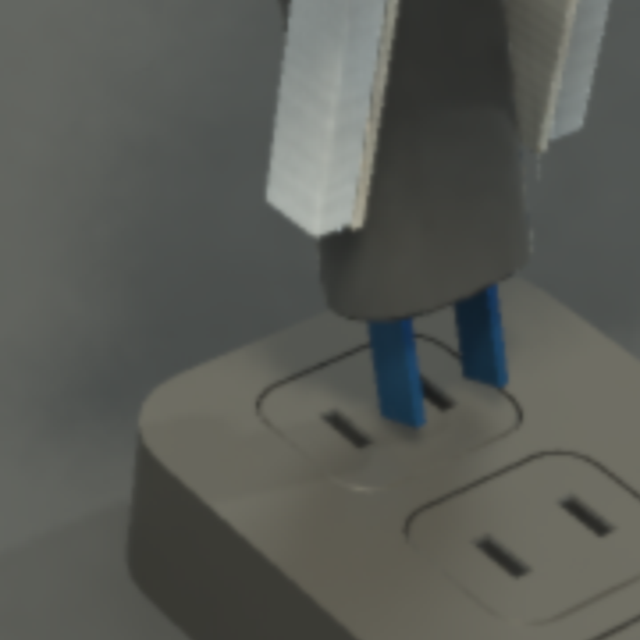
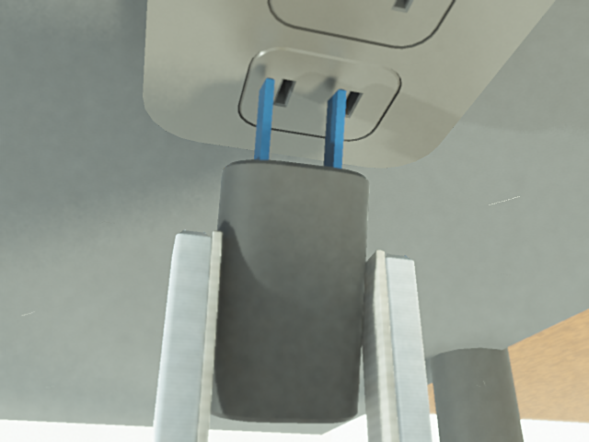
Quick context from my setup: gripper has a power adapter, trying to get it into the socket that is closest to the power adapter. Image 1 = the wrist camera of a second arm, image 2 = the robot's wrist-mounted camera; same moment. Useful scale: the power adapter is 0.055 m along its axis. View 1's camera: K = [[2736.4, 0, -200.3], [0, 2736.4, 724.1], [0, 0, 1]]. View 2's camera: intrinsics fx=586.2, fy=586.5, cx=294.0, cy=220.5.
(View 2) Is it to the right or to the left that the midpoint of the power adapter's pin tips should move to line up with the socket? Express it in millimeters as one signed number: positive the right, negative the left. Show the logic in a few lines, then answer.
Tip at (302, 88), socket at (317, 99)
Gap along the axis ≈ 2.4 mm
Pushed straight in, it lands at (302, 78)
Its miss has a component of 14.7 px to the left
Scale that way ≈ 5.5 px/mm
Offset = 14.7 / 5.5 = 2.7 mm
Answer: 2.7
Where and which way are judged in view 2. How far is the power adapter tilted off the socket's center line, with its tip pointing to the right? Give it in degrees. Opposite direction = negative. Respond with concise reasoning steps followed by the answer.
Tip at (302, 88)
50 mm back along its center line: (282, 380)
If it were straight, that would be at (304, 374)
The difference has a component of 26.6 px to the left
At about 6.68 px/mm, that's 26.6 / 6.68 = 4.0 mm
Its rear end leans asin(4.0 / 50) = 5° that way, so its tip points to the right
Answer: 5
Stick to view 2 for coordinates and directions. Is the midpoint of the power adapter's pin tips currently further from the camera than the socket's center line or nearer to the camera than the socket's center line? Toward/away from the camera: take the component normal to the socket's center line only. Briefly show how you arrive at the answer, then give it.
View 2: tip at (302, 88), socket at (317, 99)
View 1: tip at (445, 402), socket at (388, 409)
Let g be the gap along the axis, d the offset away from view 2's camera, and s the offset to the right in view 2
s ≈ -2.7 mm
In view 2 it looks -1.9 mm out along the axis: 0.76 g + 0.65 d + 0.01 s = -1.9
In view 1 it looks 6.3 mm across the axis (right is positive): -0.89 d - 0.45 s = 6.3
Solving: g = 2.4 mm, d = -5.7 mm
Answer: Nearer
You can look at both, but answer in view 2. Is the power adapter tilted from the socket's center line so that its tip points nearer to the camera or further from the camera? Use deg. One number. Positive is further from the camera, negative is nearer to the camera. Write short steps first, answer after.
If it were straight, the power adapter would be seen about 49° from end-on
It's seen about 70° from end-on
Its rear end leans 70 - 49 = 21° further from the camera, so its tip points nearer to the camera
Answer: -21
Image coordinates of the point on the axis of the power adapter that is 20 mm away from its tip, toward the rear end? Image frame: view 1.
(423, 242)
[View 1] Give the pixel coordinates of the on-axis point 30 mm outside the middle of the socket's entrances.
(426, 198)
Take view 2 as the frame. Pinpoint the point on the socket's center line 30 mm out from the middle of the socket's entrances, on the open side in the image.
(320, 243)
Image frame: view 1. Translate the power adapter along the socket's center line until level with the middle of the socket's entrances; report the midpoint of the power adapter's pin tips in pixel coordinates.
(442, 418)
